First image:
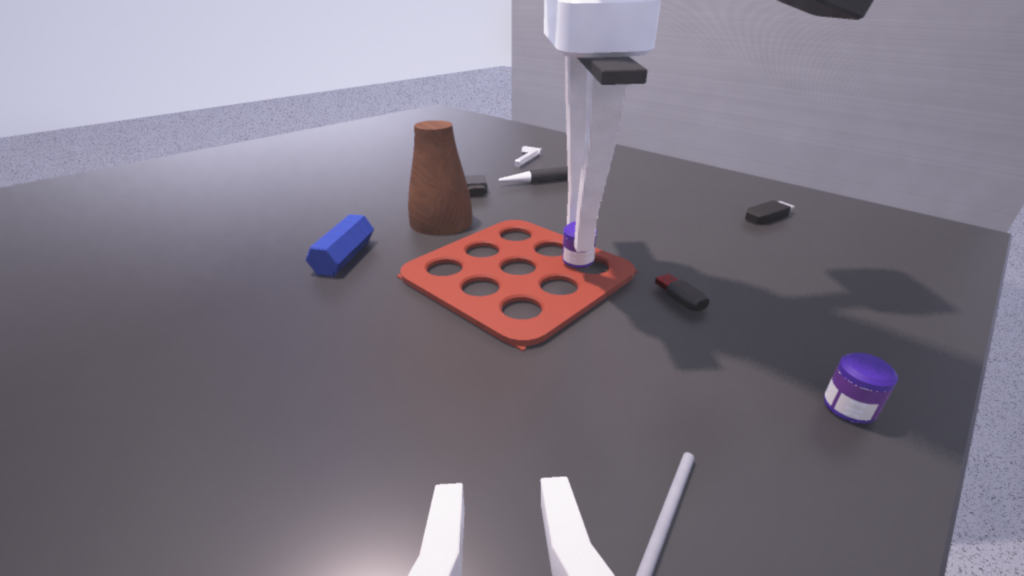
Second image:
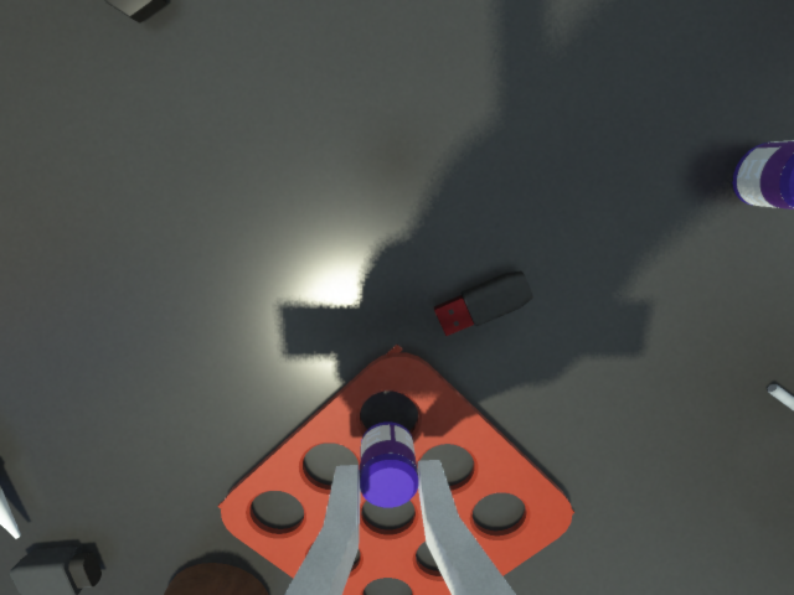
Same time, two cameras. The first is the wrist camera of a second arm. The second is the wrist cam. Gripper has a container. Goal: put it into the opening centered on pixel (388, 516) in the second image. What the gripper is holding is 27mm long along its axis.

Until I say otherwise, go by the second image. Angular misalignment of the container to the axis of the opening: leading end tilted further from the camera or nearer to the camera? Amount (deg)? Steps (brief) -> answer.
Leading end at (386, 441)
20 mm back along its center line: (388, 475)
If it were straight, that would be at (385, 474)
The difference has a component of 0.7 px further from the camera
At about 2.19 px/mm, that's 0.7 / 2.19 = 0.3 mm
Its back end leans asin(0.3 / 20) = 1° that way, so its leading end points nearer to the camera
So: Nearer, 1°
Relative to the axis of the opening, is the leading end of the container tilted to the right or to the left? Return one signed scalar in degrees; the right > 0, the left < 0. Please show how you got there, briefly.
Leading end at (386, 441)
20 mm back along its center line: (388, 475)
If it were straight, that would be at (385, 474)
The difference has a component of 3.2 px to the right
At about 2.64 px/mm, that's 3.2 / 2.64 = 1.2 mm
Its back end leans asin(1.2 / 20) = 3° that way, so its leading end points to the left
So: -3
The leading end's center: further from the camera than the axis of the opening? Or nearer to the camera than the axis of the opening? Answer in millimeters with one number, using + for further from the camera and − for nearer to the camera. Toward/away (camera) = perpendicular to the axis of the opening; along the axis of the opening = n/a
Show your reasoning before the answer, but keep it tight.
The second image: leading end at (386, 441), opening at (388, 516)
The first image: leading end at (577, 261), opening at (518, 265)
Let g be the gap along the axis, d the offset away from the second image's camera, and s the offset to the right in the second image
s ≈ -1.6 mm
In the second image it looks -28.1 mm out along the axis: 0.71 g + 0.71 d = -28.1
In the first image it looks 41.5 mm across the axis (right is positive): -1.0 d + 0.03 s = 41.5
Solving: g = 2.0 mm, d = -41.5 mm
So: -41.5
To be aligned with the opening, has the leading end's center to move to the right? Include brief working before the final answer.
Leading end at (386, 441), opening at (388, 516)
Gap along the axis ≈ 1.8 mm
Pushed straight in, it lands at (386, 438)
Its miss has a component of 3.6 px to the left
Scale that way ≈ 2.26 px/mm
Offset = 3.6 / 2.26 = 1.6 mm
So: Yes
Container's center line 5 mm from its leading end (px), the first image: (578, 255)
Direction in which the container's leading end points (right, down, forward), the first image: [0.02, 0.82, 0.58]
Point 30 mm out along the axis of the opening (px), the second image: (386, 577)
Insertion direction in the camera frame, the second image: [0.00, -0.30, 0.95]
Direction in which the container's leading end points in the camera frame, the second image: [-0.06, -0.31, 0.95]
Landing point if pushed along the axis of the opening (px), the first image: (577, 263)
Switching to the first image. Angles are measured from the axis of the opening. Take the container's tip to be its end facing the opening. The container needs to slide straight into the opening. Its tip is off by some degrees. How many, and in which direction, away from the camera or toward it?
3 degrees, away from the camera.
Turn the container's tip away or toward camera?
toward
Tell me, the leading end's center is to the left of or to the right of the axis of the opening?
Right
